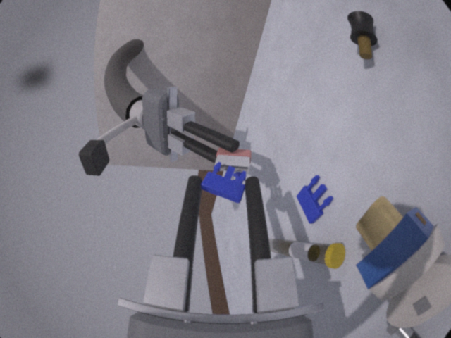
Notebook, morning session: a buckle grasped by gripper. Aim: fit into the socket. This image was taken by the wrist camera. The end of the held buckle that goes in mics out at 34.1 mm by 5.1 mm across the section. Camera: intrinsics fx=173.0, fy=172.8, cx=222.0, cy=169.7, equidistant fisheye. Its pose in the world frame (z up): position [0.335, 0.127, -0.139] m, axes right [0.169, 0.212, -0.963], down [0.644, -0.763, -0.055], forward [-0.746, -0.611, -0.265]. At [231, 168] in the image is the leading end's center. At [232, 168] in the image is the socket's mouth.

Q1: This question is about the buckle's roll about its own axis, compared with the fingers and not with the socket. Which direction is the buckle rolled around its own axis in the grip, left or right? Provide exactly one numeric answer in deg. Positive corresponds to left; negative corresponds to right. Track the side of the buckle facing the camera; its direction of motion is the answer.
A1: -11
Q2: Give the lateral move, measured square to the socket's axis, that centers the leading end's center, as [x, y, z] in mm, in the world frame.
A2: [0.4, -3.2, -0.6]
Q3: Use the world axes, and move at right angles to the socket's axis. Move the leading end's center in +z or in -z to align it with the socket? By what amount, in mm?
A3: -z, 1 mm
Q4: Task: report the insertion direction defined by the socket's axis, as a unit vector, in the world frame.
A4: [-0.95, -0.06, -0.32]
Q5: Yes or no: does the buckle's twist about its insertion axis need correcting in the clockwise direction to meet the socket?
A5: No
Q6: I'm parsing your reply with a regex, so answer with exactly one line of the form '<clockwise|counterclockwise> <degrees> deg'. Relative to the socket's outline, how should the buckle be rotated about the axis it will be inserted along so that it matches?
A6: counterclockwise 12 deg
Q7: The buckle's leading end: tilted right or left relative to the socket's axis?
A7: Right
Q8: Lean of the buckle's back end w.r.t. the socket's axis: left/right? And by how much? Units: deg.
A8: Left, 9°
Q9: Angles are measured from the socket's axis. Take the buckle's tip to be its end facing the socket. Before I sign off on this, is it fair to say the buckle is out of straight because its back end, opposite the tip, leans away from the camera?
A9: Yes
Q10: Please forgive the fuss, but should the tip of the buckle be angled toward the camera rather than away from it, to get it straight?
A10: No
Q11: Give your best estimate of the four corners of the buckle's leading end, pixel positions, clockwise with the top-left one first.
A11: [218, 161], [246, 171], [245, 175], [217, 165]
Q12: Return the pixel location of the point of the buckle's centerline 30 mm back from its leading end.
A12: [223, 188]
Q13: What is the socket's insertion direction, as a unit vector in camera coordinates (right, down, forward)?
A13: [0.13, -0.54, 0.83]
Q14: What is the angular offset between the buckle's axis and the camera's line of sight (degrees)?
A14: 41°
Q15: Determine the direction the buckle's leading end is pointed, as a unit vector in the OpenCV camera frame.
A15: [0.30, -0.61, 0.73]
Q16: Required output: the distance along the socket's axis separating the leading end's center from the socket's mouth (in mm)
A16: 5 mm
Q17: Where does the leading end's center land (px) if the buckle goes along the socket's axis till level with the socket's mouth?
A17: [232, 165]
